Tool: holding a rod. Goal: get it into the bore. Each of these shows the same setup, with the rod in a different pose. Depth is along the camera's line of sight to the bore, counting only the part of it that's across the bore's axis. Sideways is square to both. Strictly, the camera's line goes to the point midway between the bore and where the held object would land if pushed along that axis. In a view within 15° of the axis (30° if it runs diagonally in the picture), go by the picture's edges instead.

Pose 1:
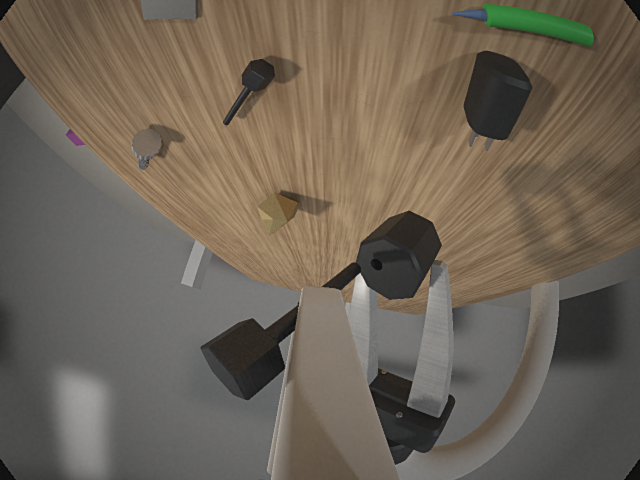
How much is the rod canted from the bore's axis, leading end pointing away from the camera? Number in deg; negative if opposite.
10
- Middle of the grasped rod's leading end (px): (355, 268)
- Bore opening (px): (376, 264)
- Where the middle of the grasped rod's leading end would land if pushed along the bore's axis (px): (366, 256)

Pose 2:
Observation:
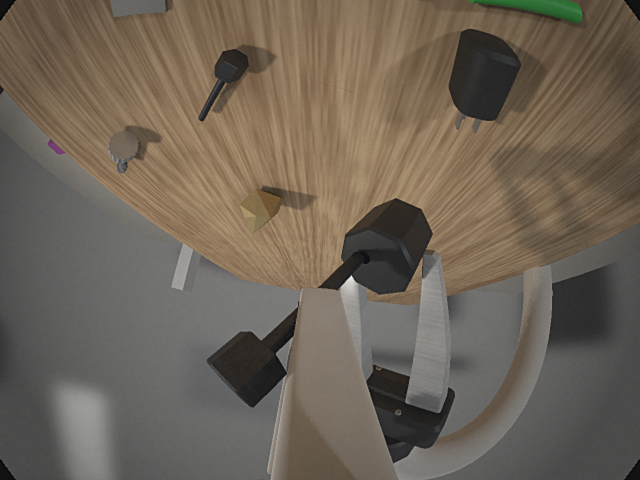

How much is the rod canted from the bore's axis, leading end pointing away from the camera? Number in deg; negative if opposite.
0
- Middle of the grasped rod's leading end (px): (358, 257)
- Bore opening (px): (363, 257)
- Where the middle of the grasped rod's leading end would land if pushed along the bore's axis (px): (360, 255)

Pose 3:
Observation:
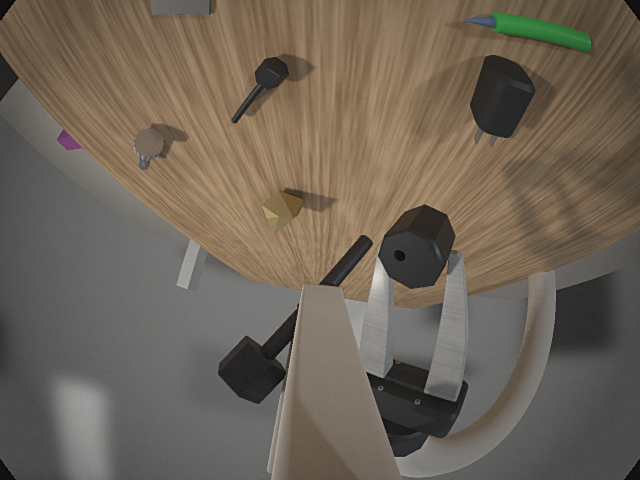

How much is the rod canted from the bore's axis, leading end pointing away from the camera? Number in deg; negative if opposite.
-21
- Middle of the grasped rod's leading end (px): (366, 240)
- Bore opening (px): (399, 255)
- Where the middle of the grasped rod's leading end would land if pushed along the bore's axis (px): (390, 216)

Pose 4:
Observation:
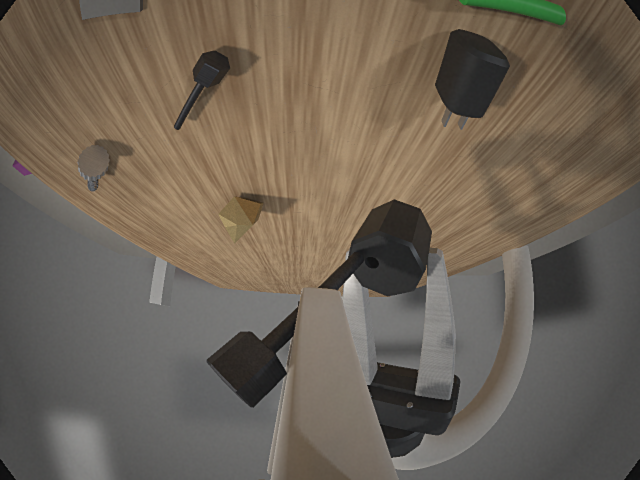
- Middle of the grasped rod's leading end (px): (358, 257)
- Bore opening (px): (371, 262)
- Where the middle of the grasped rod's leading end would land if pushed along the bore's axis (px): (359, 255)
